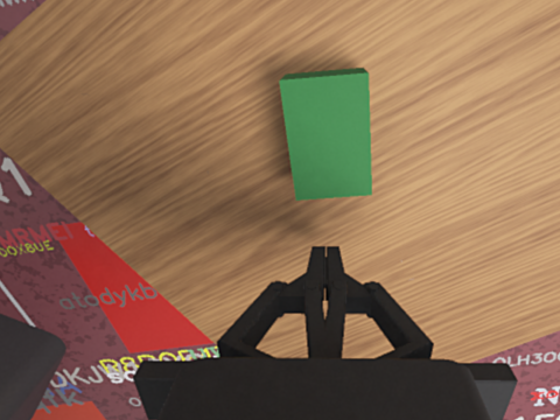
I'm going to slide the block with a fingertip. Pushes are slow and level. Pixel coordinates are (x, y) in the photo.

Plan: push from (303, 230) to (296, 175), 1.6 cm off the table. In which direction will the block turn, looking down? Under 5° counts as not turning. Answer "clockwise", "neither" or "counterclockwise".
clockwise
